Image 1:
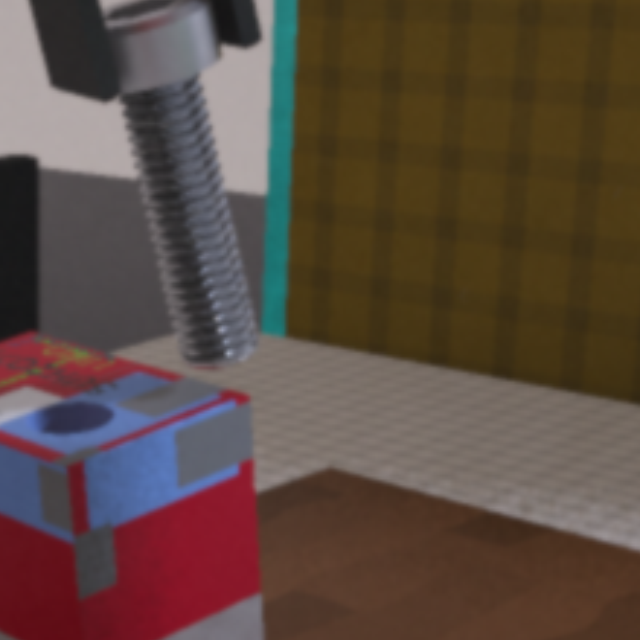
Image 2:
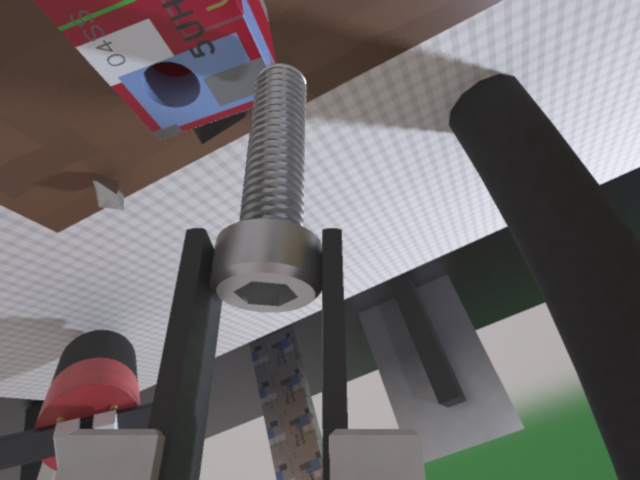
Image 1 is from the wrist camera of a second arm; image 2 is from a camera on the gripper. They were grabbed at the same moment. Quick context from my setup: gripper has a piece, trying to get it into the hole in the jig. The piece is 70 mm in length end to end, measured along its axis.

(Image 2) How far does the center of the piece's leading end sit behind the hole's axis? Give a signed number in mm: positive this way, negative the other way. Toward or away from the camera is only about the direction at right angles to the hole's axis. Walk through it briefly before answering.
Image 2: tip at [281, 84], hole at [171, 85]
Image 1: tip at [220, 353], hole at [69, 417]
Let g be the gap along the axis, d the offset away from image 2's camera, and s the offset to the right in image 2
s ≈ 32.9 mm
In image 2 it looks -4.6 mm out along the axis: 0.63 g + 0.76 d - 0.14 s = -4.6
In image 1 it looks 10.0 mm out along the axis: 0.93 g - 0.34 d + 0.1 s = 10.0
Solving: g = 5.5 mm, d = -4.6 mm
Answer: -4.6

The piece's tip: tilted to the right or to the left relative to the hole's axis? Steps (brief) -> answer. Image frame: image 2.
Tip at [281, 84]
50 mm back along its center line: [271, 220]
If it were straight, that would be at [305, 219]
The difference has a component of 33.8 px to the left
At about 4.05 px/mm, that's 33.8 / 4.05 = 8.3 mm
Its back end leans asin(8.3 / 50) = 10° that way, so its tip points to the right
Answer: Right
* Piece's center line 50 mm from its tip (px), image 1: [164, 111]
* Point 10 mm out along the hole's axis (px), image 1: [65, 368]
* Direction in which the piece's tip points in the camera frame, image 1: [0.28, 0.89, 0.37]
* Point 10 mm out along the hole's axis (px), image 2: [171, 108]
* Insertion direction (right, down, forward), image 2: [-0.17, -0.85, 0.50]
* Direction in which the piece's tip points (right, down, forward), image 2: [0.00, -0.86, 0.52]
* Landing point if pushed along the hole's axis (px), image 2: [279, 72]
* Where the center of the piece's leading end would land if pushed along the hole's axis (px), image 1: [222, 379]
